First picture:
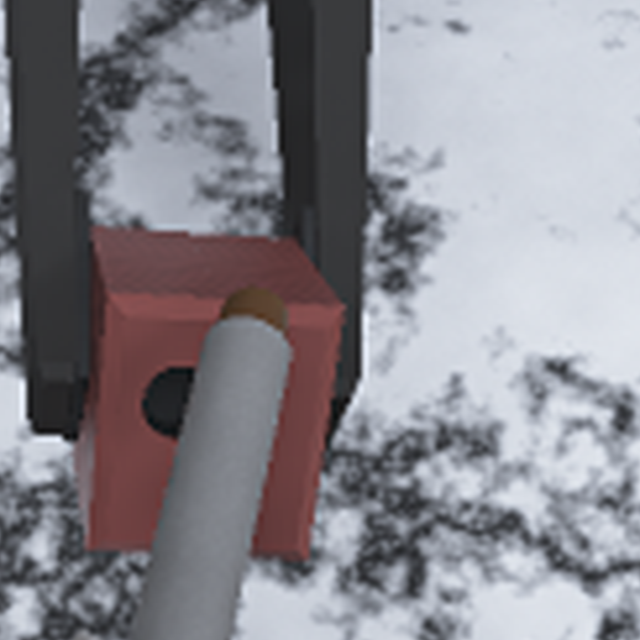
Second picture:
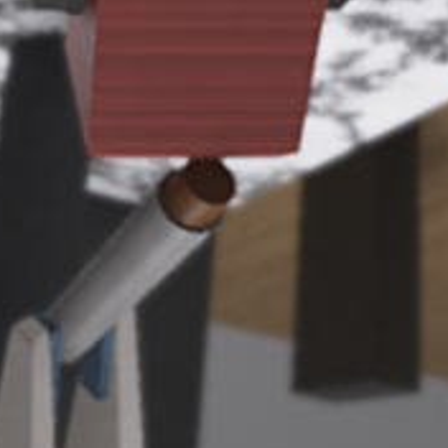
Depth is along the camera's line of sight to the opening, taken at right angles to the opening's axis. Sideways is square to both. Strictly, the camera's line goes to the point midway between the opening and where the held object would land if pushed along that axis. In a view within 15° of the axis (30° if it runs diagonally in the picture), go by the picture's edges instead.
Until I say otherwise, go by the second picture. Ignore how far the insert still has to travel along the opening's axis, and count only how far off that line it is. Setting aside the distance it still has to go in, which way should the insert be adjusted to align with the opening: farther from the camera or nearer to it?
Farther

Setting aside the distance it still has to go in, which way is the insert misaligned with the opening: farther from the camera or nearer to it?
Nearer

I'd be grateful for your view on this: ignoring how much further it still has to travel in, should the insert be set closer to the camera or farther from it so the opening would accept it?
farther

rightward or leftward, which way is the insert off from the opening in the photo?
rightward

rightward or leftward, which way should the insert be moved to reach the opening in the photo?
leftward

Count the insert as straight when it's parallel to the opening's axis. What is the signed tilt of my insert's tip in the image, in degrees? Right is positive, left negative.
20°

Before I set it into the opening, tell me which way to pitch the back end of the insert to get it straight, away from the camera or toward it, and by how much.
Toward the camera by 26°

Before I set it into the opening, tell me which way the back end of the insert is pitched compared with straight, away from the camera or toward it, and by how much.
Away from the camera by 26°

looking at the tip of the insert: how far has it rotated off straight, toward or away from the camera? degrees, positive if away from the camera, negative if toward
-26°
